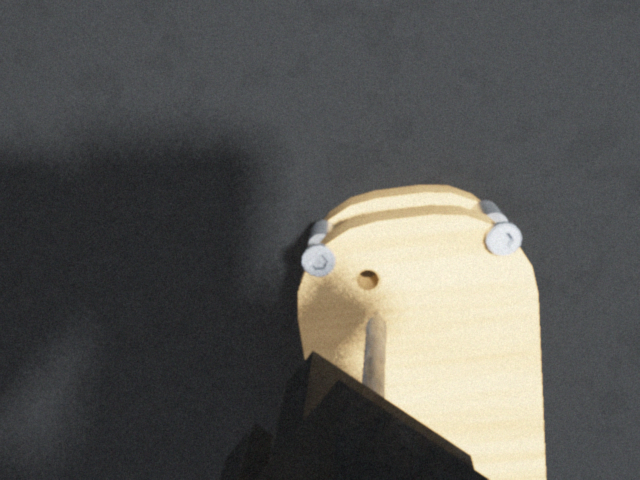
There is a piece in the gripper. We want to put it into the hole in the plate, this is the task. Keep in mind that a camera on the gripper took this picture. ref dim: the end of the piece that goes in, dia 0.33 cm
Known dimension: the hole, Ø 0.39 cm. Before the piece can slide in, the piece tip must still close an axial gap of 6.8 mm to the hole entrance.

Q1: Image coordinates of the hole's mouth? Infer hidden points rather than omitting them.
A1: [367, 281]

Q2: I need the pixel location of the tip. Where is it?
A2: [377, 311]

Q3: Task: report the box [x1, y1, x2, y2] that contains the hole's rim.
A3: [356, 270, 378, 291]

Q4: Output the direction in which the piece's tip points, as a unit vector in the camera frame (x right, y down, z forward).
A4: [0.11, -0.39, 0.92]

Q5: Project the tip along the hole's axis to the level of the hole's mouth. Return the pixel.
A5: [376, 295]

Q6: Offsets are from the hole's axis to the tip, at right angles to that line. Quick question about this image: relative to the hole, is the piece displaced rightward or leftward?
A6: It's displaced rightward.

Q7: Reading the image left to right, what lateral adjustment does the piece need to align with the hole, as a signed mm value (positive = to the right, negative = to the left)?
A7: -1.3 mm

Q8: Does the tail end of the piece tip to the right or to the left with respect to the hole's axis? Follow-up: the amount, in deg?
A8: 3 deg left

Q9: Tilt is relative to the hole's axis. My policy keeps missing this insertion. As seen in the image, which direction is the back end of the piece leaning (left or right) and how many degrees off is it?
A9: Left, 3 degrees

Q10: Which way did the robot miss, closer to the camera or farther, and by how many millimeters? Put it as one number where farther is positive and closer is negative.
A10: +2.8 mm

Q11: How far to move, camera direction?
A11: 2.8 mm toward the camera.

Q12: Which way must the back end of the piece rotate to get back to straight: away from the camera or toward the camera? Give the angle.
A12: Toward the camera, 5°

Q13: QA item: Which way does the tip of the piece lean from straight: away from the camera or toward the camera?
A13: The tip leans 5° toward the camera.
